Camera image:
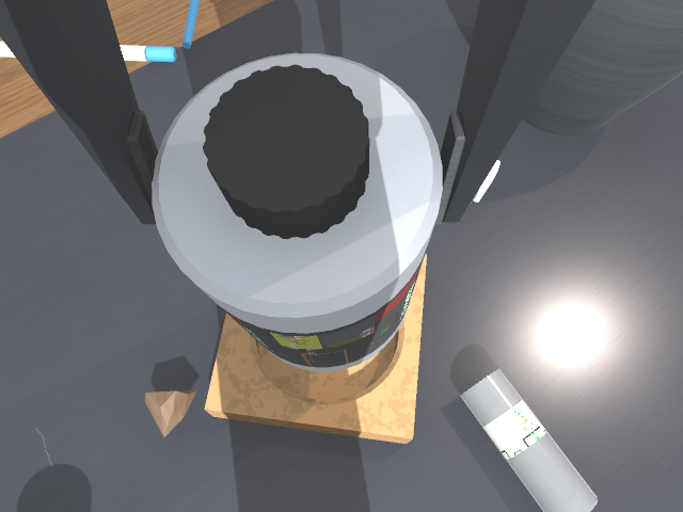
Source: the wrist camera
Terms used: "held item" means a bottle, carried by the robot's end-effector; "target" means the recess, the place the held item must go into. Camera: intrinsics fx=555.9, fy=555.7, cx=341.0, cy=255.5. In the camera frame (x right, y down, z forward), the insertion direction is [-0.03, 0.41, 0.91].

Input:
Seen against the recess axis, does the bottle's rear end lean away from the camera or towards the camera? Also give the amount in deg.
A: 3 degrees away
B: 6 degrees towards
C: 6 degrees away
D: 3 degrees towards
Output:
B

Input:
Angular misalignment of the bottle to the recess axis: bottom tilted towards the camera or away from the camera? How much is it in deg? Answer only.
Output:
6 degrees away

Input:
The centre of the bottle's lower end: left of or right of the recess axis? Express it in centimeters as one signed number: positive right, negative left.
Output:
-0.1

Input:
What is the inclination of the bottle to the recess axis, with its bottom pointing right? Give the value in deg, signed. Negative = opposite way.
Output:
4

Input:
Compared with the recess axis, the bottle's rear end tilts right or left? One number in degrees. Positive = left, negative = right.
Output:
4

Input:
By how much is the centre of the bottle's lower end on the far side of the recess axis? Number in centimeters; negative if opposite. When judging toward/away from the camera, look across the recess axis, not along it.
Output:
0.1

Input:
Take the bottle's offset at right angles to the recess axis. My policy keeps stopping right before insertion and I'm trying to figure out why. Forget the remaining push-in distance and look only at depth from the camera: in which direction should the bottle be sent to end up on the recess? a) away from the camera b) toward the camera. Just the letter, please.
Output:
b

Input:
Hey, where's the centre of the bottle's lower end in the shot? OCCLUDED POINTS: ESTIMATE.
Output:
[325, 287]

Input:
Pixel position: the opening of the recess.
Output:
[327, 325]

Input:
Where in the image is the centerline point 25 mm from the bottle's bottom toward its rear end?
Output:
[319, 264]

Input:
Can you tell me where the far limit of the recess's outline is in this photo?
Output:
[328, 259]

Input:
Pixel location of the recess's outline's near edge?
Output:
[325, 399]

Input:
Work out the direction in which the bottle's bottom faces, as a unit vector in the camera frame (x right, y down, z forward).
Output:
[0.04, 0.31, 0.95]

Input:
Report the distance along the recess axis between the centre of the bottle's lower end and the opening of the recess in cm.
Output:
3.6 cm

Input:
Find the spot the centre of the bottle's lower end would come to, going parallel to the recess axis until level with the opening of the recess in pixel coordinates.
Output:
[324, 321]

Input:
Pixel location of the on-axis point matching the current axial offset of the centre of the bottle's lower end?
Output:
[328, 292]

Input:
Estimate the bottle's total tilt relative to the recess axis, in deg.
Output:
7
